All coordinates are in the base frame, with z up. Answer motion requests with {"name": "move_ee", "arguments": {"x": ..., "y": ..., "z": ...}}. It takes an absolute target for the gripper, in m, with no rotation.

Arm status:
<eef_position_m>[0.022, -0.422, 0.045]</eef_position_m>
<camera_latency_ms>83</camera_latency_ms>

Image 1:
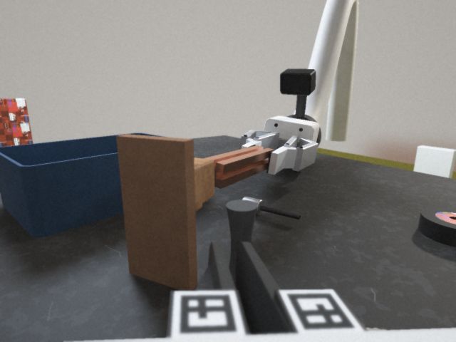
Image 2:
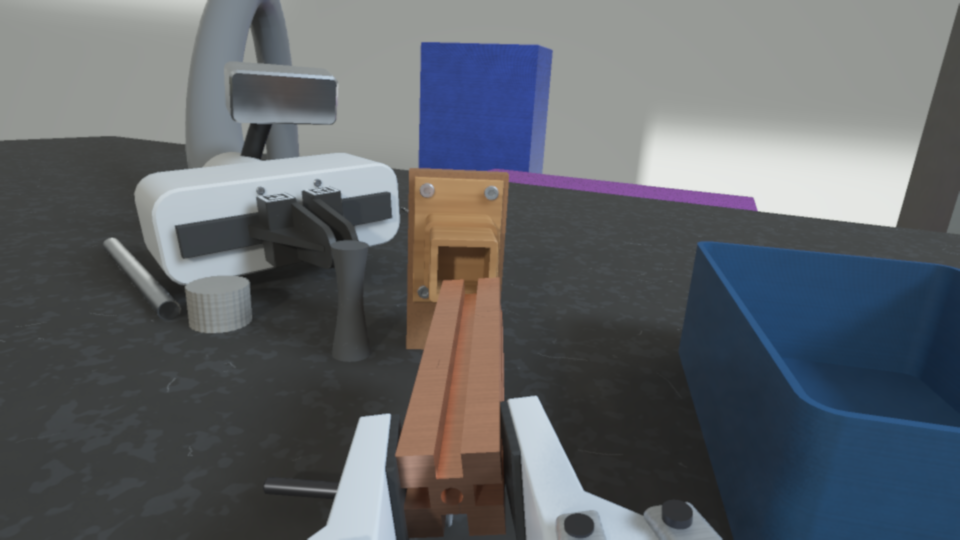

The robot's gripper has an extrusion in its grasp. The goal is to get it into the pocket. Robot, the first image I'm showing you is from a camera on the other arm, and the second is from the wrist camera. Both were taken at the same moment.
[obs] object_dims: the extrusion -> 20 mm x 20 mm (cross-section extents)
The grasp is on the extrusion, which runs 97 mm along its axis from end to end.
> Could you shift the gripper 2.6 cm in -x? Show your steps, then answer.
Now at [0.022, -0.422, 0.045]
Move by [-0.026, 0.000, 0.000]
x: 0.022 - 0.026 = -0.004
y: -0.422 + 0.000 = -0.422
z: 0.045 + 0.000 = 0.045
Answer: {"name": "move_ee", "arguments": {"x": -0.004, "y": -0.422, "z": 0.045}}
